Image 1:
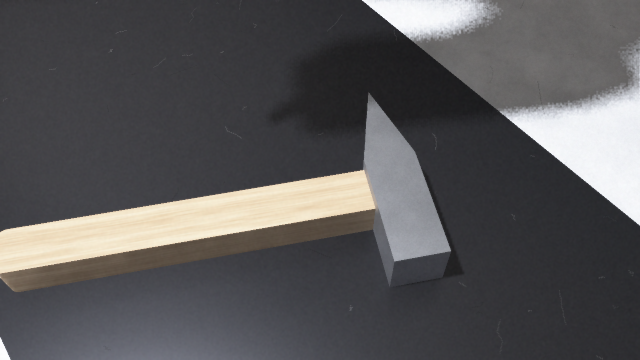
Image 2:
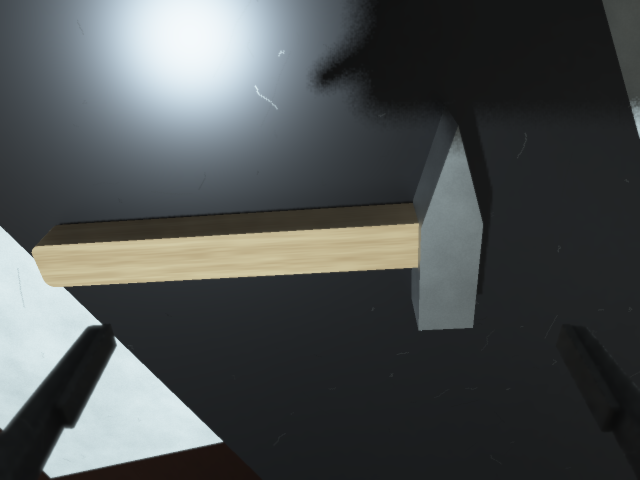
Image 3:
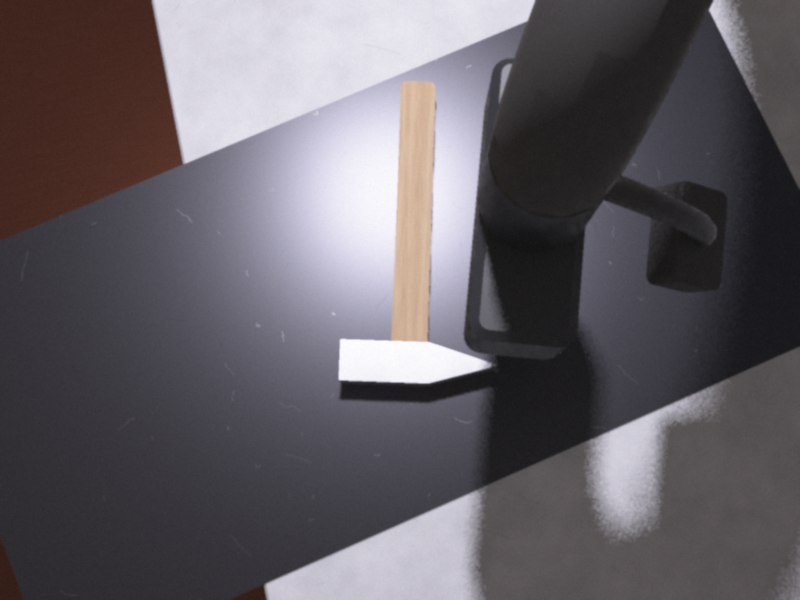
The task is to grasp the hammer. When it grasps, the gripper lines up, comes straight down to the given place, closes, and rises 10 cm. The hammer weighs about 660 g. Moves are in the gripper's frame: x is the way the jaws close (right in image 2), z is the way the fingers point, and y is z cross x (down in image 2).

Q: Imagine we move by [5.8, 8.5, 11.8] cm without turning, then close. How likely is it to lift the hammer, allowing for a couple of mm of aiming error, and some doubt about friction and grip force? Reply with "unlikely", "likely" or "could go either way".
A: unlikely
